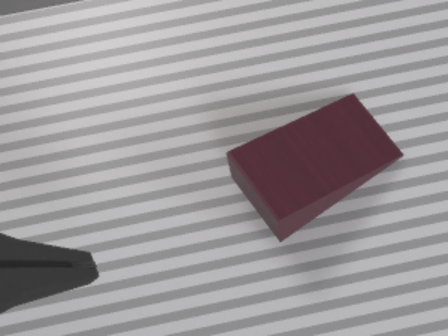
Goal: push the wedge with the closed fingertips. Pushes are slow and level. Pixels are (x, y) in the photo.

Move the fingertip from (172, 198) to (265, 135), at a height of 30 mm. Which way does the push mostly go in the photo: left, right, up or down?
right

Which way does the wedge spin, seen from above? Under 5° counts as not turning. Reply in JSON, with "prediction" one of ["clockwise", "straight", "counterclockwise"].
{"prediction": "clockwise"}
